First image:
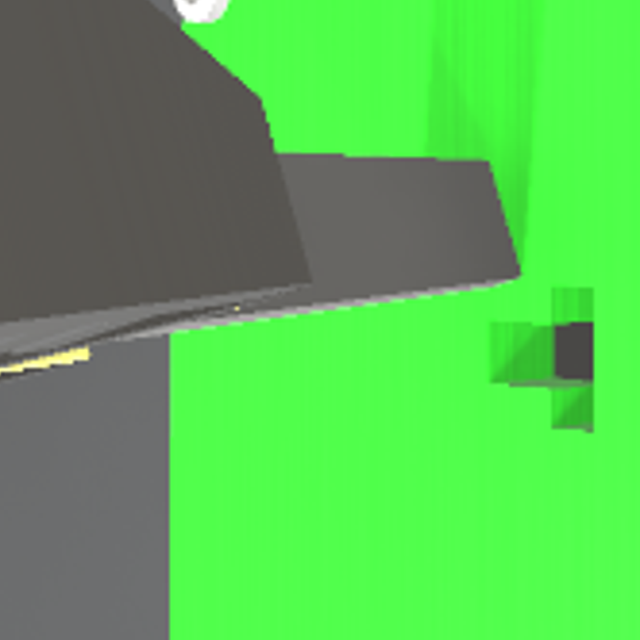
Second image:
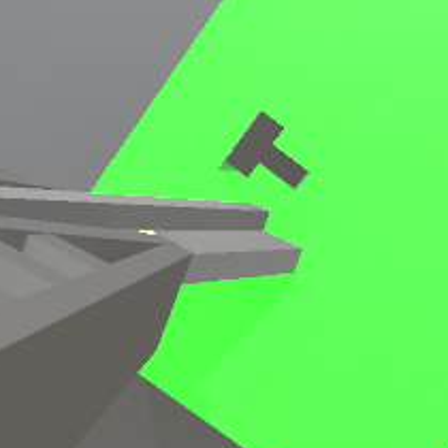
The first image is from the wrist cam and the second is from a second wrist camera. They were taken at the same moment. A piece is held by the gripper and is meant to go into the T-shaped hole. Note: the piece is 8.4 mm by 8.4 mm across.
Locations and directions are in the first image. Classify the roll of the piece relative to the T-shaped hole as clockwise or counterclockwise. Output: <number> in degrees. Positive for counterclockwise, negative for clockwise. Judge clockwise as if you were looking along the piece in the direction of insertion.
16.8
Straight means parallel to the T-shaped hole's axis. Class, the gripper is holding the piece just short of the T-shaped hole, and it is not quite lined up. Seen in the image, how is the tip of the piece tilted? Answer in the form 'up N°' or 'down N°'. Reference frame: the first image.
up 2.3°
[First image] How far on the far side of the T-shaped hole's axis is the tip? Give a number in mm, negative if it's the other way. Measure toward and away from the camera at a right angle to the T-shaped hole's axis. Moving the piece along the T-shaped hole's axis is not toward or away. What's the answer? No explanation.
5.7
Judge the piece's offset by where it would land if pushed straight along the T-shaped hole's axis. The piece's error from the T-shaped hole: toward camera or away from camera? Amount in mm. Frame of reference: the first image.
Away from camera, 5.7 mm.
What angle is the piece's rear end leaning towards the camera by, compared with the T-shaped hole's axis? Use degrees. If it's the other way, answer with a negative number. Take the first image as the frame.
21.6
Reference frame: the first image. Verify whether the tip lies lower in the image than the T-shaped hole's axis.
No
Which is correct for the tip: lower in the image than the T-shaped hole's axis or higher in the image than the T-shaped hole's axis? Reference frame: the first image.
Higher
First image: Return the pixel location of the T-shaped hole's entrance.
(539, 356)
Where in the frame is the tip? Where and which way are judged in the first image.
(452, 236)
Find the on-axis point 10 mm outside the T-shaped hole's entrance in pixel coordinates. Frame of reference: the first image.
(432, 365)
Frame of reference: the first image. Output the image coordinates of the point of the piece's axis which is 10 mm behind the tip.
(389, 240)
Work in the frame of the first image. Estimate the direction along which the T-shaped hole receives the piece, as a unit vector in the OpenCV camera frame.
[0.69, 0.01, 0.73]
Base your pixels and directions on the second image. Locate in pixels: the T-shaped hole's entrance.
(269, 163)
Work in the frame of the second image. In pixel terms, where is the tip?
(269, 247)
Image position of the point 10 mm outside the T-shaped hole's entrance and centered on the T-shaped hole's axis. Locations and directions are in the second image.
(258, 179)
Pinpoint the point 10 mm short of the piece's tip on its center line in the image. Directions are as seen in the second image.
(235, 248)
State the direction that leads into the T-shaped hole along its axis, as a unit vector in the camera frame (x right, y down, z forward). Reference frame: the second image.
[0.09, -0.25, 0.96]
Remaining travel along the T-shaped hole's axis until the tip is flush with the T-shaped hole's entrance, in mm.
2.1 mm
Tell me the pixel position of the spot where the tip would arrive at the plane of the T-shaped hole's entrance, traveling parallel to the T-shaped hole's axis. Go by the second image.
(271, 242)
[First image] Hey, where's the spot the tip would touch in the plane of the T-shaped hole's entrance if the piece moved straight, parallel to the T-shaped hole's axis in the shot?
(473, 236)
